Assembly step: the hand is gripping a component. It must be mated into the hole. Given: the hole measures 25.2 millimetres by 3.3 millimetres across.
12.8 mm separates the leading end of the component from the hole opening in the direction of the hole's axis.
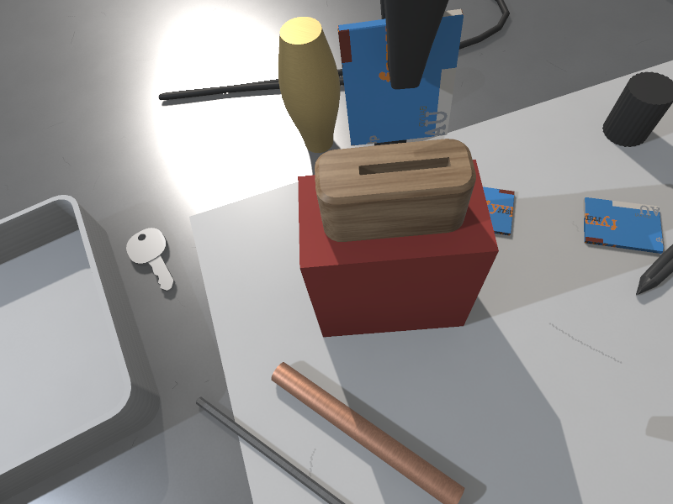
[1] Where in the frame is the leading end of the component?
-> (398, 137)
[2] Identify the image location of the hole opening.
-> (404, 166)
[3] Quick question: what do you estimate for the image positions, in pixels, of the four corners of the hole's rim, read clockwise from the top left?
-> (358, 165), (449, 157), (451, 166), (359, 175)
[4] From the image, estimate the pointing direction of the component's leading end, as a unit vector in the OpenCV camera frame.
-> [0.11, 0.49, 0.87]
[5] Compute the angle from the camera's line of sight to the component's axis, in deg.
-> 43.5°
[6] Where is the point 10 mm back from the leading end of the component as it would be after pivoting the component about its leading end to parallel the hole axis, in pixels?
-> (399, 108)
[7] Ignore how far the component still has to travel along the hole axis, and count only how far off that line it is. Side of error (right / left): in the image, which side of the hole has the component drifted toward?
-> Left
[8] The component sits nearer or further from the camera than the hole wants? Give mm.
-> Nearer, 1.5 mm.
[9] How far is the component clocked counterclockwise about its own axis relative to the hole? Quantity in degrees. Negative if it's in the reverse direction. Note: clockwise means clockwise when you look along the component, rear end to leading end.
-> 0.0
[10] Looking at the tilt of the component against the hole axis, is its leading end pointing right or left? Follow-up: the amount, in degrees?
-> Right, 1.6°
